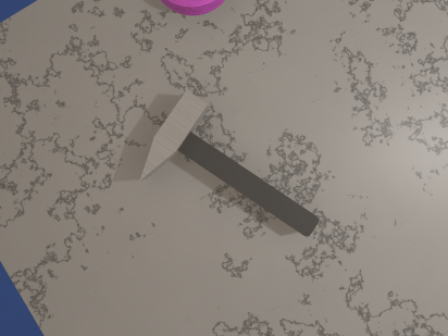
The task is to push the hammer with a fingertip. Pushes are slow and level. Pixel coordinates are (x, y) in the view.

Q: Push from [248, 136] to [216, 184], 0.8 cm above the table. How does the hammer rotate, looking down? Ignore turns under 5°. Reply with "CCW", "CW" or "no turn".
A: CW
